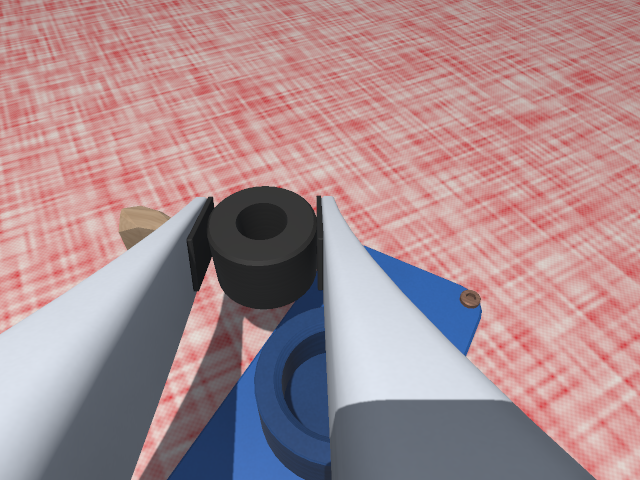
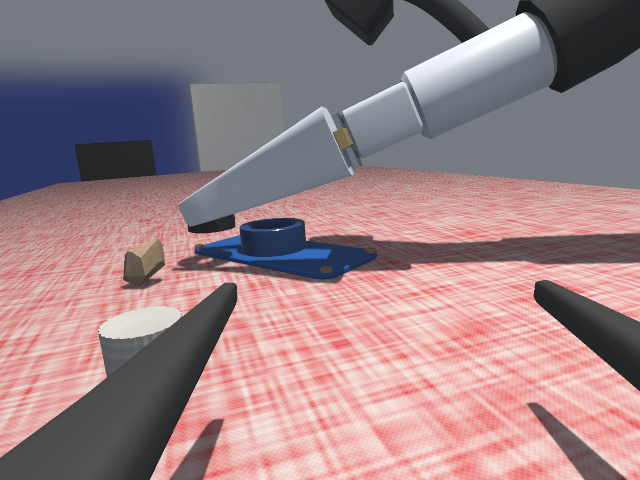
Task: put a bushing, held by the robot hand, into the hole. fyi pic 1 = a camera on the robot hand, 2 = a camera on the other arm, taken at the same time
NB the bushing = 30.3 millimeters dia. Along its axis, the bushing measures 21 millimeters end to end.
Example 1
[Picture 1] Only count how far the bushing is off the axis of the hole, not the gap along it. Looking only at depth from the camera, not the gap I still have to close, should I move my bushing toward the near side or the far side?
Toward the near side.

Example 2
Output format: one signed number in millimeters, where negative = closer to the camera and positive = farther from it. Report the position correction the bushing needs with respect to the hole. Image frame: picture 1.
-35.5

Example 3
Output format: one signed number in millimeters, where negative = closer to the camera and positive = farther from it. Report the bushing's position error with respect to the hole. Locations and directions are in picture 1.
35.5

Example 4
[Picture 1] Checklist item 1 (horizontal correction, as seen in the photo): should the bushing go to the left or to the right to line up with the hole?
Right
